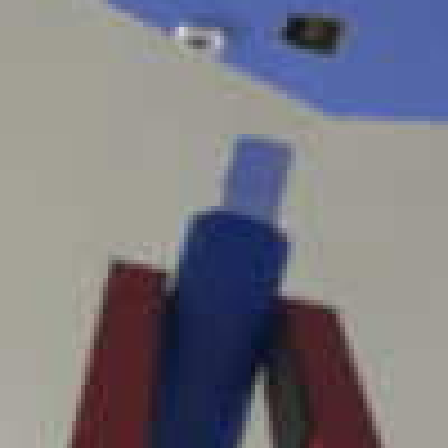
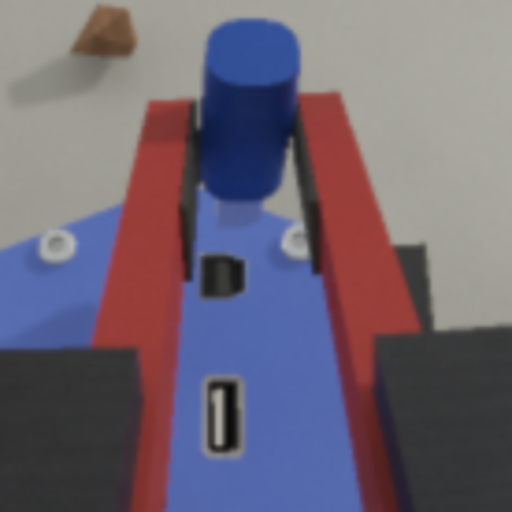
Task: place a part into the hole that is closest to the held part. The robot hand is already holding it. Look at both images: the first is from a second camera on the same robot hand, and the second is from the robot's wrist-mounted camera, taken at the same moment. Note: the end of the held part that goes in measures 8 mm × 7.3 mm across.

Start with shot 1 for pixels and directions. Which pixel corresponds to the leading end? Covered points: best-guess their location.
x=261, y=152

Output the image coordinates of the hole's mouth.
x=312, y=33

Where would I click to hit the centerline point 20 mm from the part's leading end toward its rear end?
x=225, y=290

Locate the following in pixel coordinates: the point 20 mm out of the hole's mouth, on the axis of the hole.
x=292, y=164

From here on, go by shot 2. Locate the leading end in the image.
x=237, y=206

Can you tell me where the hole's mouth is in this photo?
x=222, y=276

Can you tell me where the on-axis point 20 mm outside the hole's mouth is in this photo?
x=217, y=228

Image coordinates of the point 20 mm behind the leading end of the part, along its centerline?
x=243, y=146

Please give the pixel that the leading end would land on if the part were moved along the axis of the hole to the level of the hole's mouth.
x=240, y=247

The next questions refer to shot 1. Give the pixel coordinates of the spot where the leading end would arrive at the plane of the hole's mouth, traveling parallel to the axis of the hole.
x=279, y=49

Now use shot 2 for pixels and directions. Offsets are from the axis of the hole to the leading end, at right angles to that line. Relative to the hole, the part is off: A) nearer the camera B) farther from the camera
B

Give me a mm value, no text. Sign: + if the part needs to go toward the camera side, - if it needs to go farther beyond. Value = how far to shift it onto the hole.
5.4

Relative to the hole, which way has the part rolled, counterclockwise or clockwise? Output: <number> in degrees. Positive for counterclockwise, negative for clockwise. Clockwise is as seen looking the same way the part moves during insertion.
1

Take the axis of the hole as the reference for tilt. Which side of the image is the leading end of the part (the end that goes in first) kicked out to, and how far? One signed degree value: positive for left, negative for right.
4°

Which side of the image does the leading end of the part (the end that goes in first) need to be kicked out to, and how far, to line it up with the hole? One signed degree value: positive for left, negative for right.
-4°

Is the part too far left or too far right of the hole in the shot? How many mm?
Right, 3.7 mm

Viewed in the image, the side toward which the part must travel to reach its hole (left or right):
Left

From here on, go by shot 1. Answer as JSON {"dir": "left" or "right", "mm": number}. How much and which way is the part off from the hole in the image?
{"dir": "left", "mm": 4.1}

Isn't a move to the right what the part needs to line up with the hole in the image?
Yes
